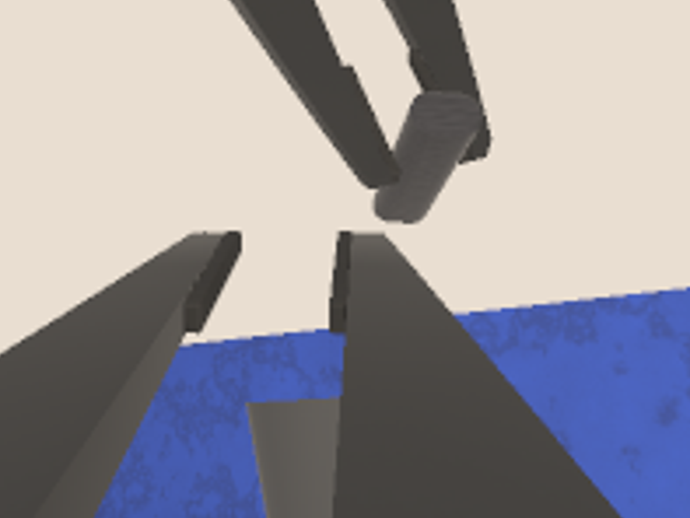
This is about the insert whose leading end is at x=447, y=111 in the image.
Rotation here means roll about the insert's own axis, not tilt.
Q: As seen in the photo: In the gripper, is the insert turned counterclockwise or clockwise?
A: Clockwise

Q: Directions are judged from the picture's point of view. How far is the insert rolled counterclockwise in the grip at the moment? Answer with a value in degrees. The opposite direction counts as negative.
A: -19

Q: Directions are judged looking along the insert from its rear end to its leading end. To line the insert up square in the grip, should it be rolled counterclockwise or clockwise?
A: Clockwise

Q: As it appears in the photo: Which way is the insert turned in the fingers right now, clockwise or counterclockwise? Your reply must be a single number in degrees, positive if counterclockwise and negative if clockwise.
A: -19
